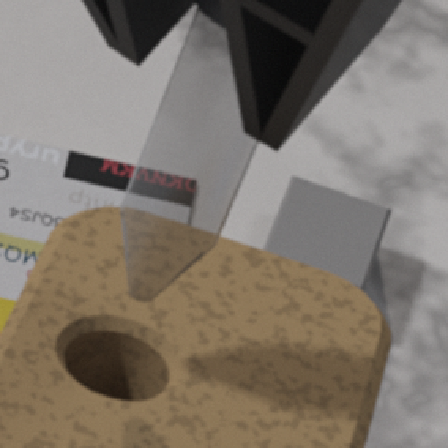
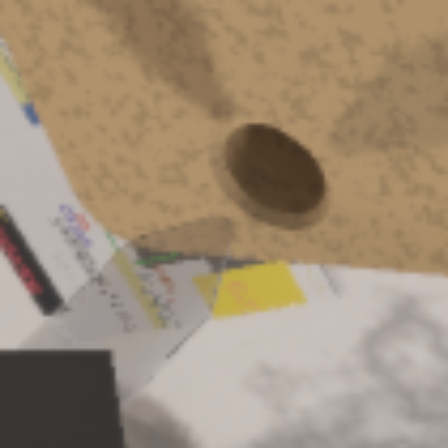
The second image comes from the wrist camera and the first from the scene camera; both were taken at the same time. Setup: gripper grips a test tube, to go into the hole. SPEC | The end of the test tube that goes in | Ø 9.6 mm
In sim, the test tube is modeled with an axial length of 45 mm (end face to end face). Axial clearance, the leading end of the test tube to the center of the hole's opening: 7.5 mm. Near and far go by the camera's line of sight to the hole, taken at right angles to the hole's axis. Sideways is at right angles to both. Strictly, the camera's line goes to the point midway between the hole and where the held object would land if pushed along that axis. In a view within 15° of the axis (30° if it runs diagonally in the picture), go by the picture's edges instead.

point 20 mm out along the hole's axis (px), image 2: (160, 321)
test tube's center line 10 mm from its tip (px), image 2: (158, 290)
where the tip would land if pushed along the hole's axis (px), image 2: (261, 174)
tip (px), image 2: (222, 225)
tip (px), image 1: (140, 294)
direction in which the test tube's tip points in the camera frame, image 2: [0.57, -0.54, 0.62]
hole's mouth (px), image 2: (268, 176)
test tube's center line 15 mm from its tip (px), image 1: (191, 167)
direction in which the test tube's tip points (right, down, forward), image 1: [-0.27, 0.80, 0.54]
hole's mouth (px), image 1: (119, 357)
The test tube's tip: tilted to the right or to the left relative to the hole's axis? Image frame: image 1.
left
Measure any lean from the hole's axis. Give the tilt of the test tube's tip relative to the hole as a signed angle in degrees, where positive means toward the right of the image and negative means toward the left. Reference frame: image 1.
-5°
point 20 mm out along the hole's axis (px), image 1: (166, 193)
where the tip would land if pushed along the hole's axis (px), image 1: (123, 354)
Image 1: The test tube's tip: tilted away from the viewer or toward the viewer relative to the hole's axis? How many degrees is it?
4° toward
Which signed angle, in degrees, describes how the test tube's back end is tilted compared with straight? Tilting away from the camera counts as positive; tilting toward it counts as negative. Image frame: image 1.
+4°
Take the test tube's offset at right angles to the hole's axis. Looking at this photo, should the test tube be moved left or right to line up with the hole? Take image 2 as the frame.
It should be moved right.
